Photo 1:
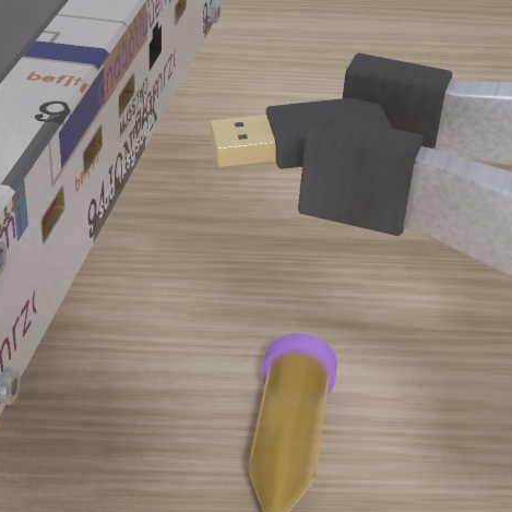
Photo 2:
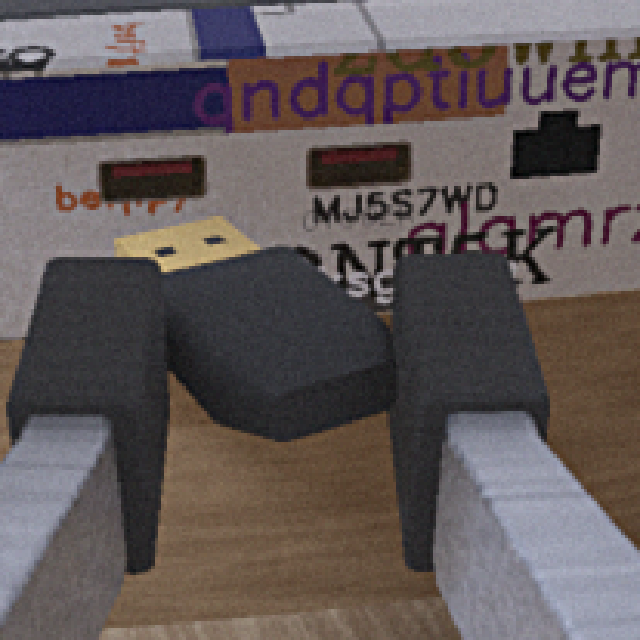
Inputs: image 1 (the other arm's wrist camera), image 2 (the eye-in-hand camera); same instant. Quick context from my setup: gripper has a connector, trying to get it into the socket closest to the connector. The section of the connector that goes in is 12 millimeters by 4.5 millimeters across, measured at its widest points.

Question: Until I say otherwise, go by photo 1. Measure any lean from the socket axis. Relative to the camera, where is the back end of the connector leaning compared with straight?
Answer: Away from the camera

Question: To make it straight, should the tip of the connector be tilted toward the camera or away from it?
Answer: The tip should be tilted 15° away from the camera.

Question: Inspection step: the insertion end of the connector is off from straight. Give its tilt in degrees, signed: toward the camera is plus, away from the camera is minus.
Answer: 15°

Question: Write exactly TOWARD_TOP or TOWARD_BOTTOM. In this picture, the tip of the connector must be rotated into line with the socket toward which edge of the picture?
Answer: TOWARD_TOP

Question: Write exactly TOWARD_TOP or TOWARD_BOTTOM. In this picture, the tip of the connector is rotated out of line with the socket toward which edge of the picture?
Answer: TOWARD_BOTTOM

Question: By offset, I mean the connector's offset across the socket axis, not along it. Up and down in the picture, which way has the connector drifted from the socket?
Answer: Up

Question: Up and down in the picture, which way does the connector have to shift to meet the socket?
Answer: Down

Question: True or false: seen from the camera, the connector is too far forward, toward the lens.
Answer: True

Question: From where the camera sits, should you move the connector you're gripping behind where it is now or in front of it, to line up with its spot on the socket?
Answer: Behind

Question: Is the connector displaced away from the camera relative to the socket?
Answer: No
